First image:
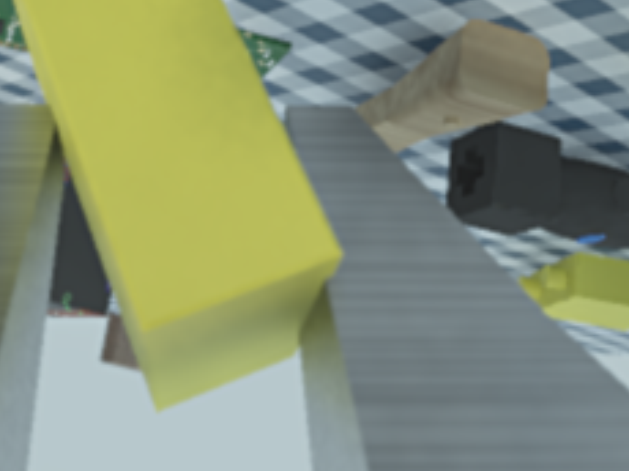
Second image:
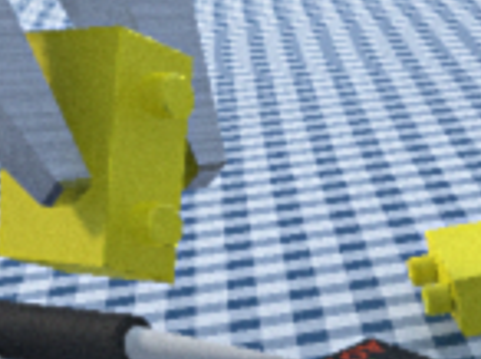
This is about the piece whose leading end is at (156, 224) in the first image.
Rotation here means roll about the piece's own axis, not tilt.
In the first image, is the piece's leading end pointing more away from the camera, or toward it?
away

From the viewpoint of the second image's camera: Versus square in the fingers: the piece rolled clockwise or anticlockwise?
clockwise

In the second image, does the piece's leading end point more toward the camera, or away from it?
toward
